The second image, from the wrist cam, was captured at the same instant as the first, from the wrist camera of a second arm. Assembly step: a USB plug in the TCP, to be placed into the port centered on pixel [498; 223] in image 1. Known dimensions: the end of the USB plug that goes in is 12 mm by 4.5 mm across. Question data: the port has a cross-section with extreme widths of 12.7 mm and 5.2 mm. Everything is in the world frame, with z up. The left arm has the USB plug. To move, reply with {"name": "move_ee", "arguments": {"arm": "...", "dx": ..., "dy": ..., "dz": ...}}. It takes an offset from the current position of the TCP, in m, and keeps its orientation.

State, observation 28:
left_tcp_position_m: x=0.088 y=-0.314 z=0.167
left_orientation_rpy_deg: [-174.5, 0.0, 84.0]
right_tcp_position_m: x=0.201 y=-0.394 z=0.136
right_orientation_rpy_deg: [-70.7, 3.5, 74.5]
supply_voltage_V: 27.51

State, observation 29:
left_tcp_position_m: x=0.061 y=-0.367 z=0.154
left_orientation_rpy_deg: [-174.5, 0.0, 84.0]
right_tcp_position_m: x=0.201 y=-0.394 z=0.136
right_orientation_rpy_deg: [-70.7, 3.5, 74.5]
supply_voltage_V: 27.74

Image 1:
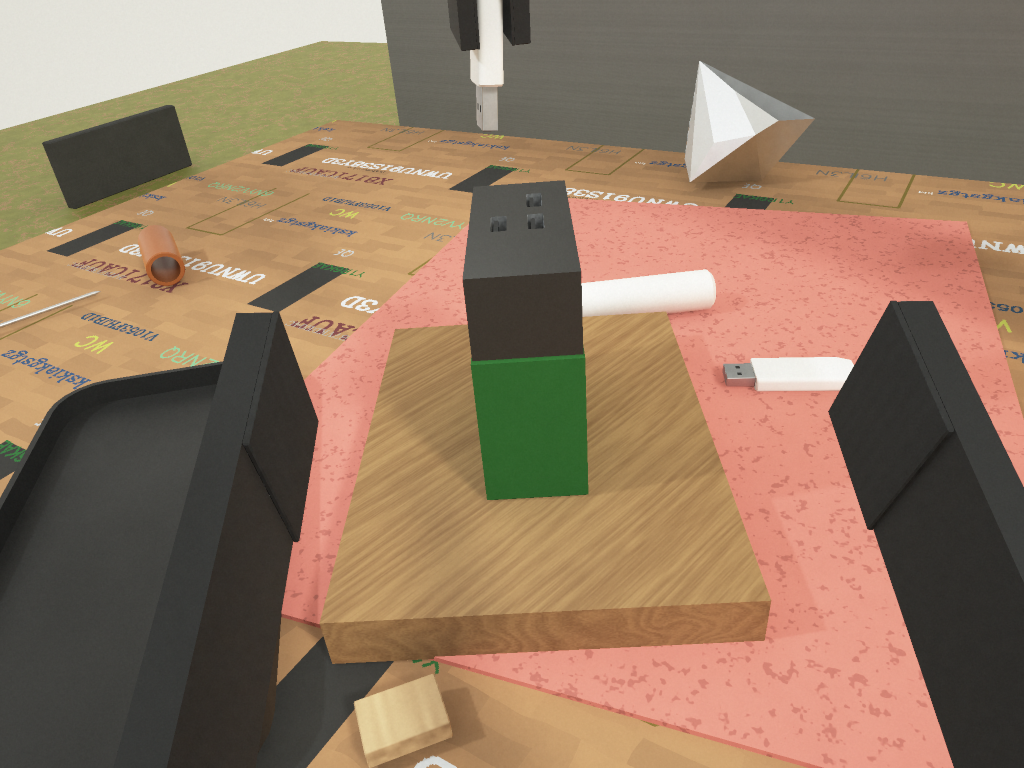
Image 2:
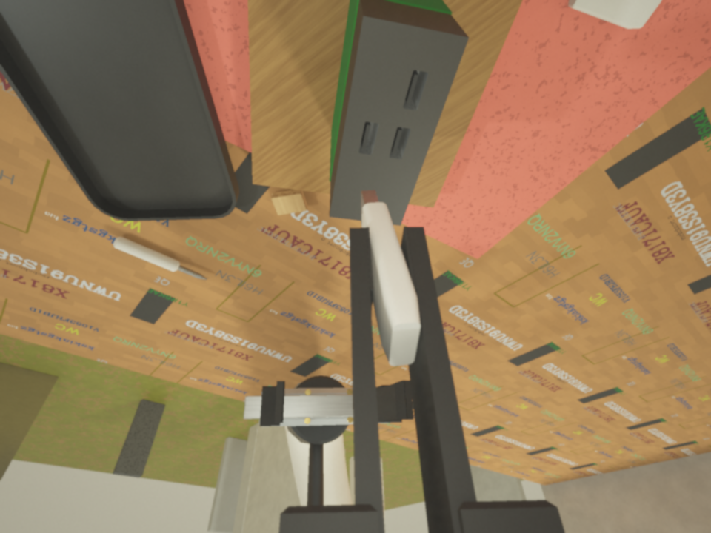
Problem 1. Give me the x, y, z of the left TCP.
x=0.061 y=-0.367 z=0.154

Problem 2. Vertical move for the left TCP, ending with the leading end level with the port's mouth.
{"name": "move_ee", "arguments": {"arm": "left", "dx": 0.000, "dy": 0.000, "dz": -0.032}}

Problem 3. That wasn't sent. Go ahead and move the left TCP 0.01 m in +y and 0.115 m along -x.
{"name": "move_ee", "arguments": {"arm": "left", "dx": -0.115, "dy": 0.010, "dz": 0.000}}

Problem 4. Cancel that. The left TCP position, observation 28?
x=0.088 y=-0.314 z=0.167

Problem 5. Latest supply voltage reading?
27.74 V
